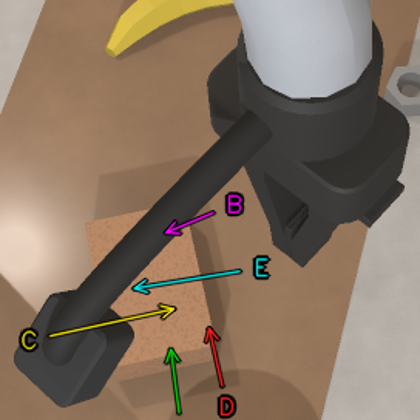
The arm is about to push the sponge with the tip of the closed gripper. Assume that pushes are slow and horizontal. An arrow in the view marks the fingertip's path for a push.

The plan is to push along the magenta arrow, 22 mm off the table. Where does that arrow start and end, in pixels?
From (213, 212) to (166, 232)

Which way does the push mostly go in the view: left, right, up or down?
left

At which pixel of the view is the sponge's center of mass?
(151, 290)

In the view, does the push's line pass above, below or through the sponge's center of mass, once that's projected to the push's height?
Above it

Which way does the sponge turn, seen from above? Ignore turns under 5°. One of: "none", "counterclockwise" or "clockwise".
counterclockwise
